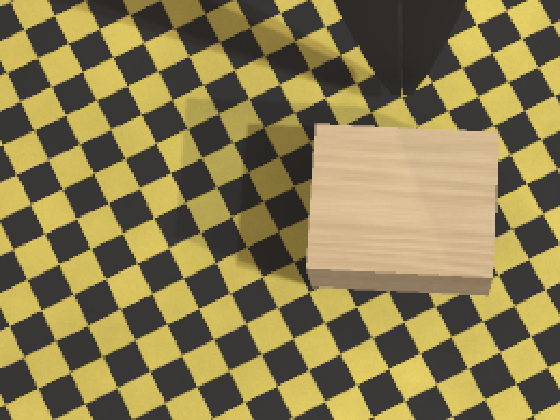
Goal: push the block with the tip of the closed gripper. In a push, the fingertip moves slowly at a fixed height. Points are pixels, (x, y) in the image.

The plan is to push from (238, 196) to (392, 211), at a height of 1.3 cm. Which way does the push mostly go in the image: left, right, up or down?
right

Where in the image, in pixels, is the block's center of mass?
(403, 211)

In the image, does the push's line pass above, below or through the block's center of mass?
Through it

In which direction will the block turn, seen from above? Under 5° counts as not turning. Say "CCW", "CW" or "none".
none
